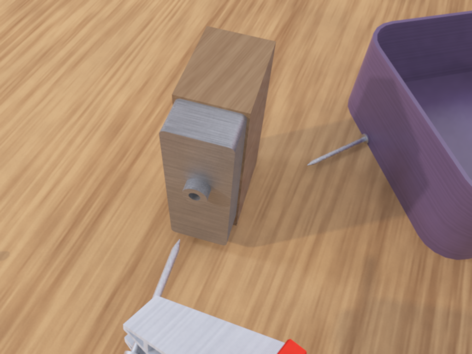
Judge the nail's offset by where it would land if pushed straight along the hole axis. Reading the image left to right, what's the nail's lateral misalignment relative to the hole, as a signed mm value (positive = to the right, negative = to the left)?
+0.8 mm
